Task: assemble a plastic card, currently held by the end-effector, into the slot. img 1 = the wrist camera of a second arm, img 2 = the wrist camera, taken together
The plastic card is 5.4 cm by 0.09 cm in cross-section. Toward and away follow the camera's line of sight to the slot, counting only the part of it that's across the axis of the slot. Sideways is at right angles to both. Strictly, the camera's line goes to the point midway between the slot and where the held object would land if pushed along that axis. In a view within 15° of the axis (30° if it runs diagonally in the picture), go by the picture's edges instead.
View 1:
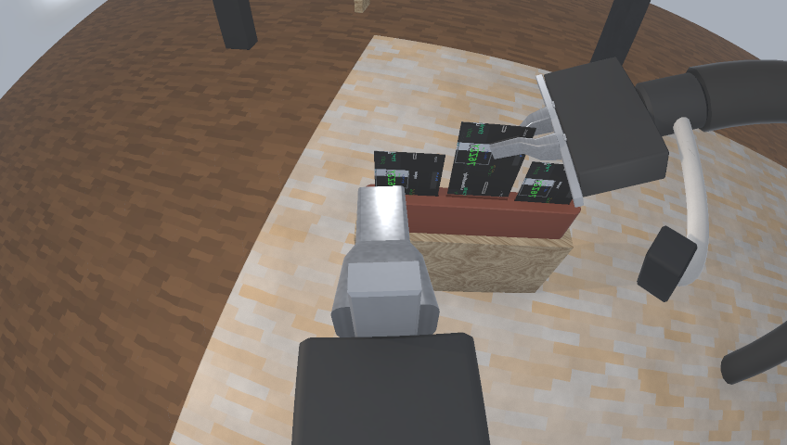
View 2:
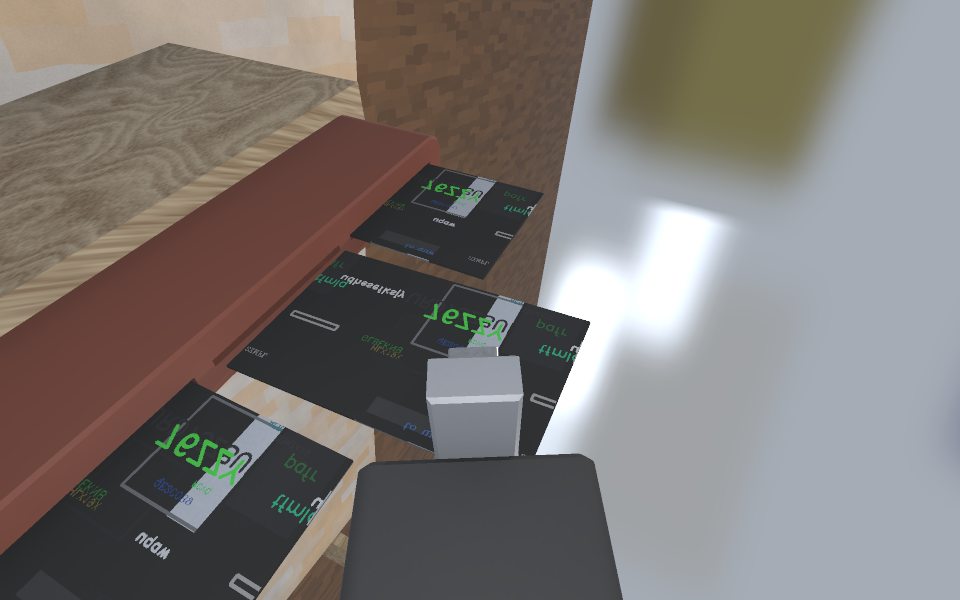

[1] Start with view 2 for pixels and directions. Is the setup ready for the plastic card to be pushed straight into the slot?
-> Yes. It's lined up and straight, so guide it straight in.
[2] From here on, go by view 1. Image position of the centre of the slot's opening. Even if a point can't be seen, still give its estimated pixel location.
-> (477, 197)
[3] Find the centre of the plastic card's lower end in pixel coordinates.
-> (478, 195)
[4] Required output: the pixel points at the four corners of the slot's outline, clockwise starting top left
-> (445, 194), (507, 198), (507, 200), (445, 196)
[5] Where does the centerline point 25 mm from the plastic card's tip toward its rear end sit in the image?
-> (483, 177)
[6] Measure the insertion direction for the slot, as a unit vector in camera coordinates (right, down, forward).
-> [-0.02, 0.54, 0.84]
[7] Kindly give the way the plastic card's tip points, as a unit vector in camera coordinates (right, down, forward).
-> [0.00, 0.51, 0.86]
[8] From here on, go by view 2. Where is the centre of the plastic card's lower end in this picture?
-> (292, 302)
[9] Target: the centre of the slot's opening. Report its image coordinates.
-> (284, 299)
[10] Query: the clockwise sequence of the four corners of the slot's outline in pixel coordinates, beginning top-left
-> (212, 360), (338, 244), (340, 250), (215, 366)
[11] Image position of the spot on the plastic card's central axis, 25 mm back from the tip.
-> (359, 325)
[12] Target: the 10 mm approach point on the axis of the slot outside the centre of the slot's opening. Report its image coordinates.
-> (309, 309)
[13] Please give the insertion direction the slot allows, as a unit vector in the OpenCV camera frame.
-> [-0.90, -0.31, 0.30]
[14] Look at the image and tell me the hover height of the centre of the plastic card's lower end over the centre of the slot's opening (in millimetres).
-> 3.3
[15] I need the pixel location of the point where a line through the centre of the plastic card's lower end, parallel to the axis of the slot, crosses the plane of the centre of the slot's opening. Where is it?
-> (283, 299)
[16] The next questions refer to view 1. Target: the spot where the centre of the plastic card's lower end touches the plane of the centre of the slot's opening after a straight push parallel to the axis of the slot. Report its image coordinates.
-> (477, 197)
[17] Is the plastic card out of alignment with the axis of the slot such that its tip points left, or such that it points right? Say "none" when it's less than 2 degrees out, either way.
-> none
